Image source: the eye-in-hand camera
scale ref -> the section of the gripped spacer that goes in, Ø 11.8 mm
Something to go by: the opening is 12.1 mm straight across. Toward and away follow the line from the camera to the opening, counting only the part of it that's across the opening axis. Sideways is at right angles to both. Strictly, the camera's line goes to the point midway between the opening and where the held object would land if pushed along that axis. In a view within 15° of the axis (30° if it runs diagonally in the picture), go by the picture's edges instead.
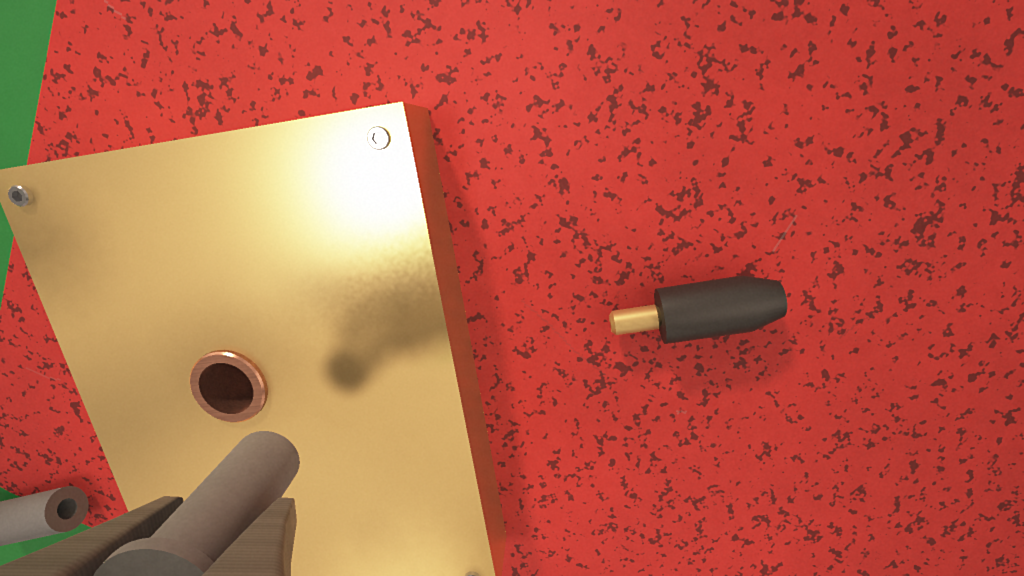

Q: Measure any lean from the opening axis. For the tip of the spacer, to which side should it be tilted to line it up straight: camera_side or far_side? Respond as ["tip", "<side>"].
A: ["tip", "camera_side"]
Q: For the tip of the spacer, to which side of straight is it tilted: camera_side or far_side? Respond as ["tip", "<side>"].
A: ["tip", "far_side"]
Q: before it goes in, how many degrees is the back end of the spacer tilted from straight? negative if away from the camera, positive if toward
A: +6°
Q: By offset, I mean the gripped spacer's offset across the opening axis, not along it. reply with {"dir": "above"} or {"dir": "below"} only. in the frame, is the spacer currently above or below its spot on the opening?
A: {"dir": "below"}
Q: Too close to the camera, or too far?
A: Too close.
